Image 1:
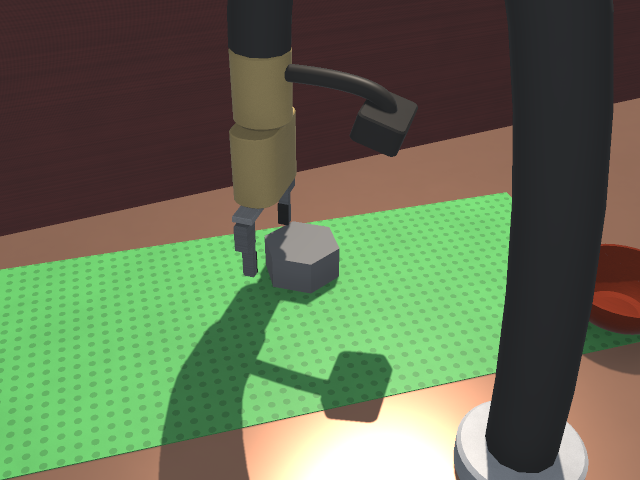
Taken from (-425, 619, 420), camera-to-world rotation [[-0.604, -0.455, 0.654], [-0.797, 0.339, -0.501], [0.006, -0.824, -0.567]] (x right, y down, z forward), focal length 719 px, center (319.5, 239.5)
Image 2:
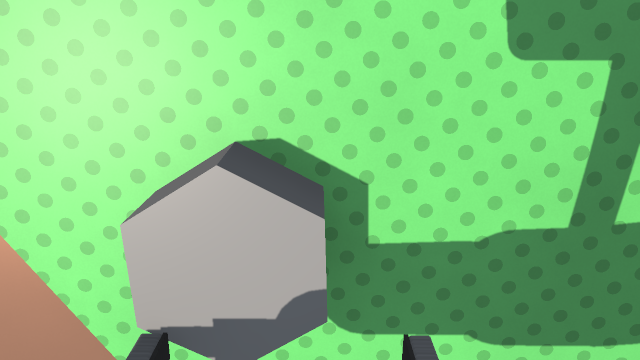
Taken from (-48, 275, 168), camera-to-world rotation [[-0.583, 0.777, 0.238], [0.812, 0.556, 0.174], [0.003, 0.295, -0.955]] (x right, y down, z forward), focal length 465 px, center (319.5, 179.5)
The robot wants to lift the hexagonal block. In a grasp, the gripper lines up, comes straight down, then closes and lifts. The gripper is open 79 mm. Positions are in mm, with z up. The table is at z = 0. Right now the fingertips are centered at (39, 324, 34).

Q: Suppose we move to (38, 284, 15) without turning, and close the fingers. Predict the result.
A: A finger hits the hexagonal block on the way in.
